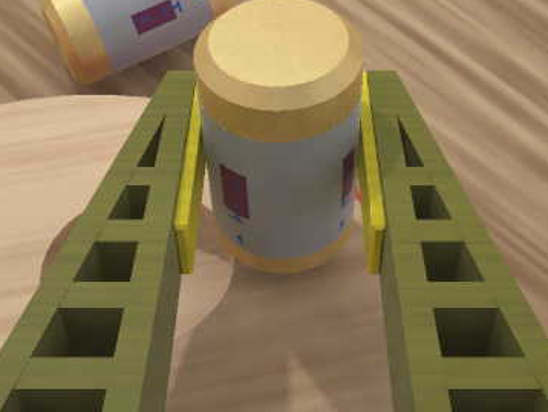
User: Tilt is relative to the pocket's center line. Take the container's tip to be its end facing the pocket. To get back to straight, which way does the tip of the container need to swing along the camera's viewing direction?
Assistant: Toward the camera
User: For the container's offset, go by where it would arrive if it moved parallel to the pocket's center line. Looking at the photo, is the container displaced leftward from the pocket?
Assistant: No
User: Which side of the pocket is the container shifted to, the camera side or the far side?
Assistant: The far side, 2.3 mm.
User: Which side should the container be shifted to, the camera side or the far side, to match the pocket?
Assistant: The camera side, 2.3 mm.
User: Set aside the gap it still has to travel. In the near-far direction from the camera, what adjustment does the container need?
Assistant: Move it nearer the camera.
